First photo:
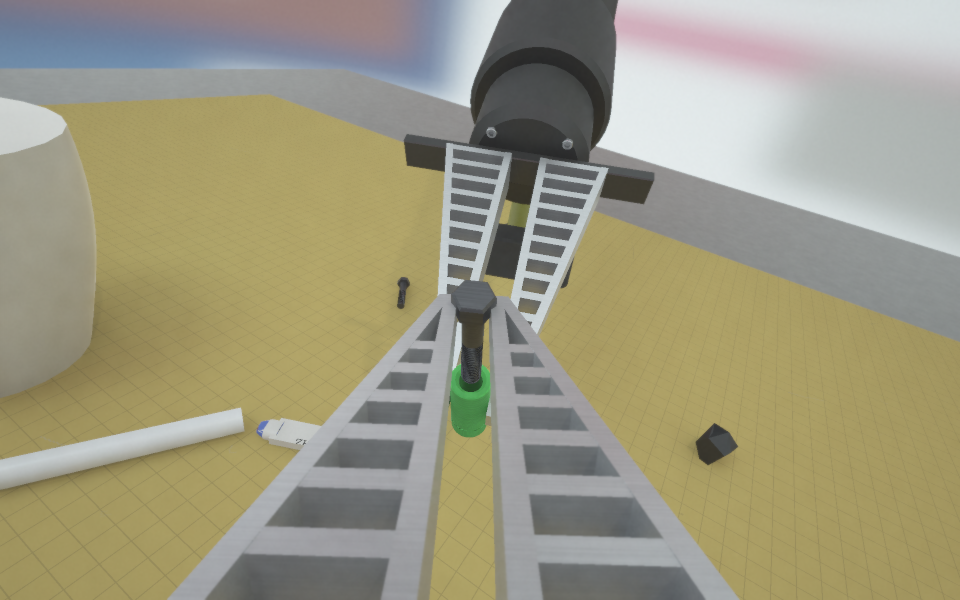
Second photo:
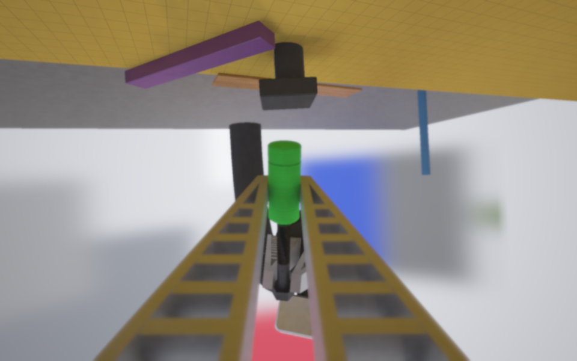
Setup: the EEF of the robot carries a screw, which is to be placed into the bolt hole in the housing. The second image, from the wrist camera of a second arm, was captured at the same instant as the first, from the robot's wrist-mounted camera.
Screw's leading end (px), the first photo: (471, 375)
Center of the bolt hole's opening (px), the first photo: (470, 379)
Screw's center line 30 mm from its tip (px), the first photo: (473, 316)
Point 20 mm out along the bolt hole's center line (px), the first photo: (472, 344)
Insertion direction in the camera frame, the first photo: [-0.03, 0.61, 0.79]
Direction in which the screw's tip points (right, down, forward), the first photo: [-0.03, 0.61, 0.79]
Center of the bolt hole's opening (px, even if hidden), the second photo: (283, 216)
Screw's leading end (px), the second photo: (283, 222)
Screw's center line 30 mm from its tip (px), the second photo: (283, 279)
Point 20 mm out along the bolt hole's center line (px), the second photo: (283, 256)
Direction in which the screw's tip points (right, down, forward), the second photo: [0.01, -0.93, -0.38]
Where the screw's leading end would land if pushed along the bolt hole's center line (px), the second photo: (283, 216)
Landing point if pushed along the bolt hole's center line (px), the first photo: (470, 379)

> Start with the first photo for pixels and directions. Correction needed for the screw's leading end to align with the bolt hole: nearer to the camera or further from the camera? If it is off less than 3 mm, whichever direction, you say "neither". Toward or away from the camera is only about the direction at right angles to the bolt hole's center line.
neither

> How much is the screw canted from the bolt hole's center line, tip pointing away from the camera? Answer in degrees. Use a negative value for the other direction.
0

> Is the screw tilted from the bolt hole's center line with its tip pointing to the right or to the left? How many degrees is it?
0°
